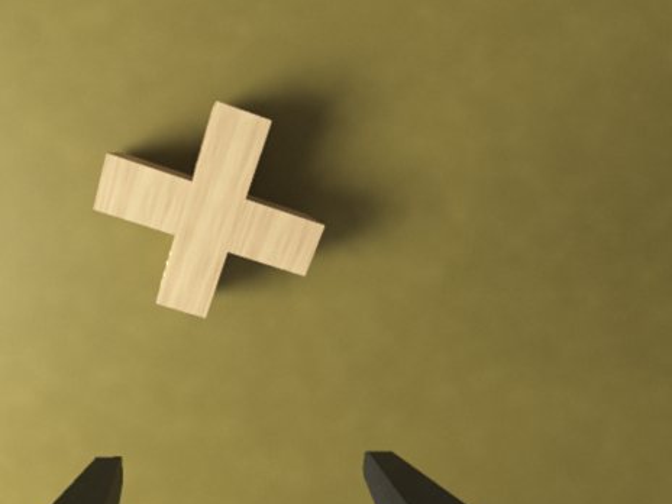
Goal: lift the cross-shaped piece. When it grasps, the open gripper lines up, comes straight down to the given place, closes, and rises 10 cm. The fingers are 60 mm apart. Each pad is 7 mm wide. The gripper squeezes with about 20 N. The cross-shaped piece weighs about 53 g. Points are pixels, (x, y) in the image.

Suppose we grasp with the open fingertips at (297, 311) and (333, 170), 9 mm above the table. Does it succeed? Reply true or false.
false
